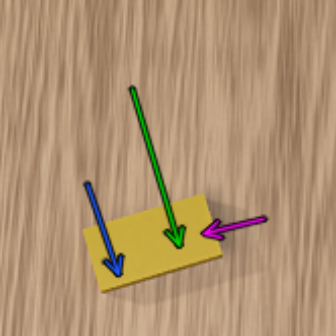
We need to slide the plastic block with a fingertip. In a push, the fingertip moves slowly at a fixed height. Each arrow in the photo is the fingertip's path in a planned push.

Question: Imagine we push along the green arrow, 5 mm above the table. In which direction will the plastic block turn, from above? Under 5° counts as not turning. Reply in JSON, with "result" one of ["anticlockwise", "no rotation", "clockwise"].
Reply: {"result": "clockwise"}
